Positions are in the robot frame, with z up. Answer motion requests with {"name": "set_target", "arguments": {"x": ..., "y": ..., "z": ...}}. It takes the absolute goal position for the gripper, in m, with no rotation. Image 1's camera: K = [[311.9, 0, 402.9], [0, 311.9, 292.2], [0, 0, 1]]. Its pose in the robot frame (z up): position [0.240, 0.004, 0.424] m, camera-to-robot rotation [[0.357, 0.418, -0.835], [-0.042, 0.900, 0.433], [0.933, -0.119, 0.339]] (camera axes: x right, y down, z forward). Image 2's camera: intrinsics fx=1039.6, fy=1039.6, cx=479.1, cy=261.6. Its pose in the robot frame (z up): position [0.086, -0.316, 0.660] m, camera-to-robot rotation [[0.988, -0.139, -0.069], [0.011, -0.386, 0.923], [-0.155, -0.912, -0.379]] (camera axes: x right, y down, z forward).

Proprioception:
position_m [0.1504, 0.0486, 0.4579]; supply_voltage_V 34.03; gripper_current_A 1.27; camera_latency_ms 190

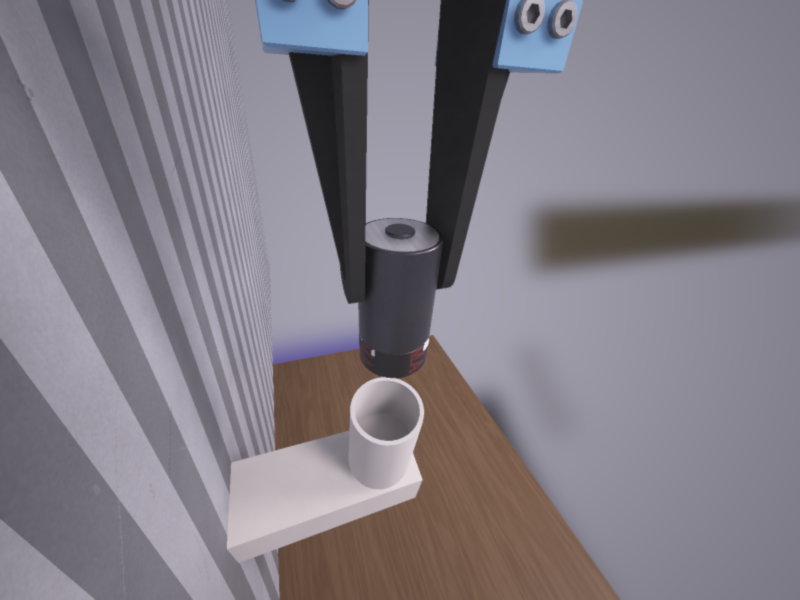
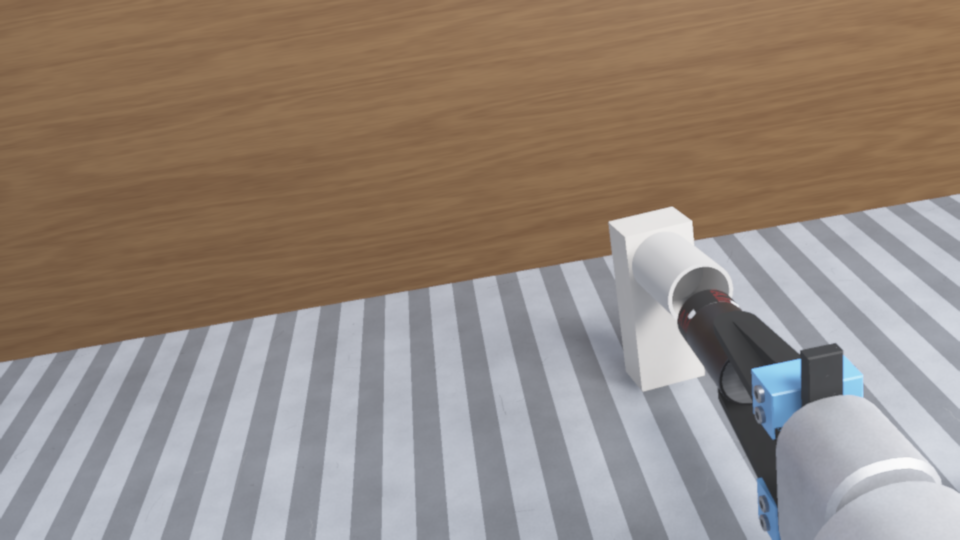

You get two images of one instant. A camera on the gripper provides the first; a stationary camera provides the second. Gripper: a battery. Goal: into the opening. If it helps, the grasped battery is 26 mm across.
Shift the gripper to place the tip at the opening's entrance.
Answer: {"name": "set_target", "arguments": {"x": 0.1526, "y": 0.0749, "z": 0.4555}}
